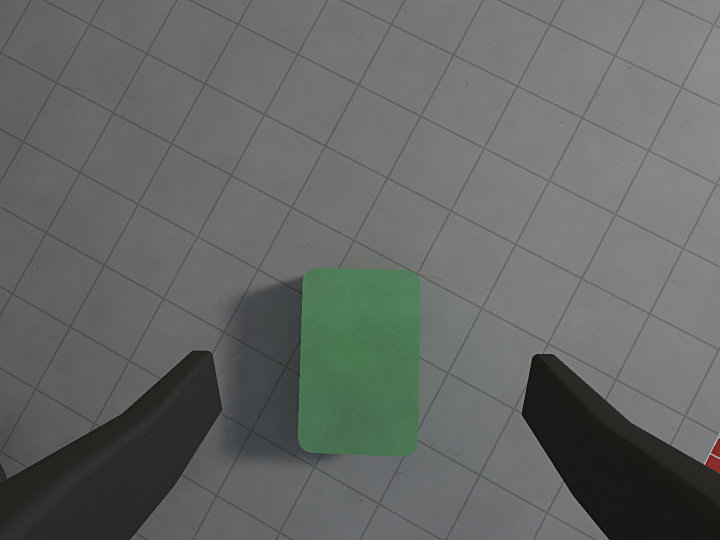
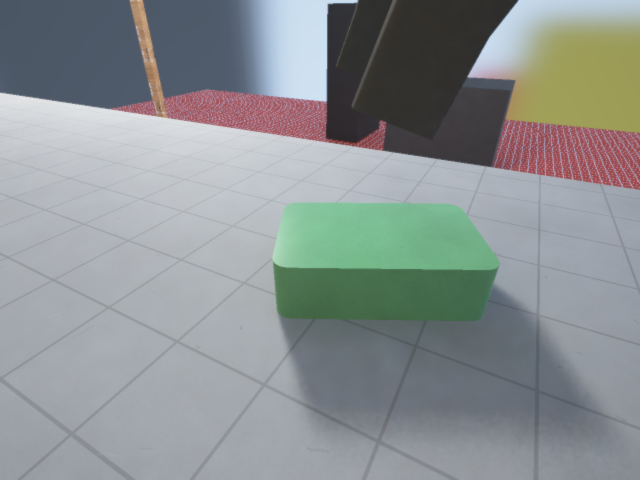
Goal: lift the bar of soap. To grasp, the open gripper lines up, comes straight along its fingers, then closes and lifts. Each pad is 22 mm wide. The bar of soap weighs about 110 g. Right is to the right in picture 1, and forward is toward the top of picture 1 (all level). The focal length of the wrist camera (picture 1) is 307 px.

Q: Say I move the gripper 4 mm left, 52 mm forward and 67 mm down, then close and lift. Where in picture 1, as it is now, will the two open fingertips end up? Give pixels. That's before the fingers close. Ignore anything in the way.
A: [275, 241] and [450, 241]

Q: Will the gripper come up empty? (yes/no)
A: yes
